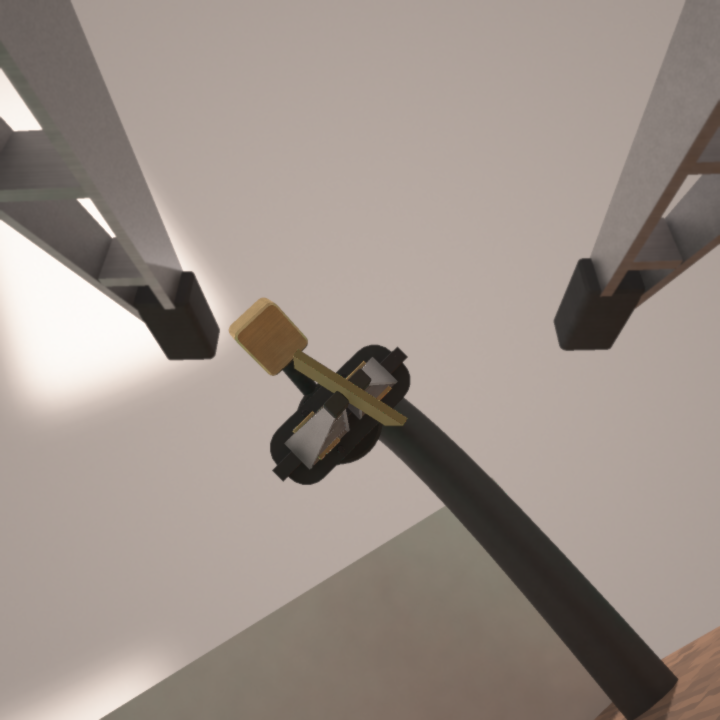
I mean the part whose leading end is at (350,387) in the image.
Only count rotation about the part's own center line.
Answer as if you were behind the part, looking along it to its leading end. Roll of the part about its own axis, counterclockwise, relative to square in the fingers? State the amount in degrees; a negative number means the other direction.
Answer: -13

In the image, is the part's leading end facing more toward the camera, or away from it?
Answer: toward

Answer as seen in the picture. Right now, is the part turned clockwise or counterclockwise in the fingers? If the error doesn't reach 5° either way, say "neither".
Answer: counterclockwise

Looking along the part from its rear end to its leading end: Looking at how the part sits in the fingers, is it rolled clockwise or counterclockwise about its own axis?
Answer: clockwise

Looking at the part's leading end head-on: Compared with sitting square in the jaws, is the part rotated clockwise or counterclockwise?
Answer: counterclockwise
